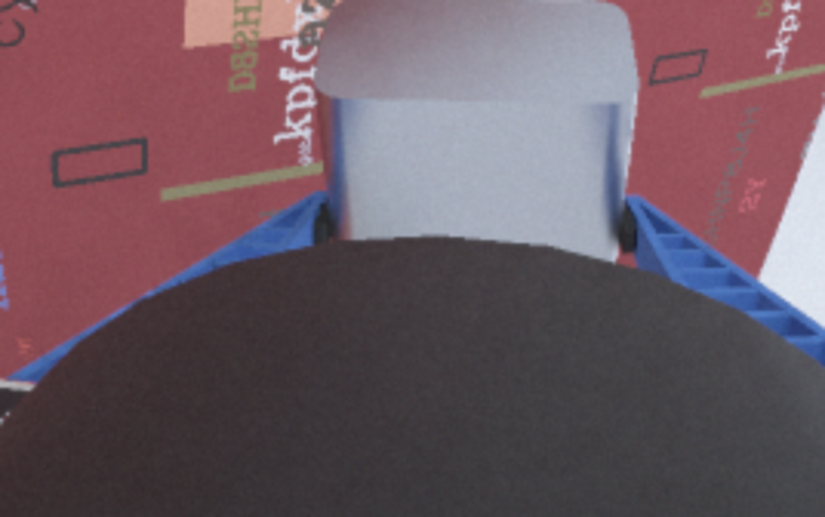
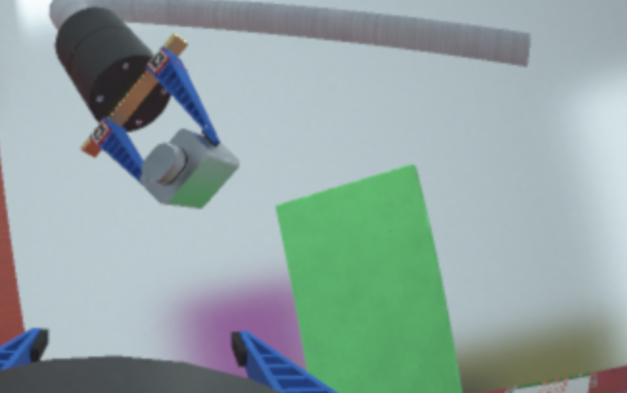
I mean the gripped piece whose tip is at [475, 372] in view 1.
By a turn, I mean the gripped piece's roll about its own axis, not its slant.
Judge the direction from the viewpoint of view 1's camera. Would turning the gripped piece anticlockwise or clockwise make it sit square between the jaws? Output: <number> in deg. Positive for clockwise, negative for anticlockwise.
0
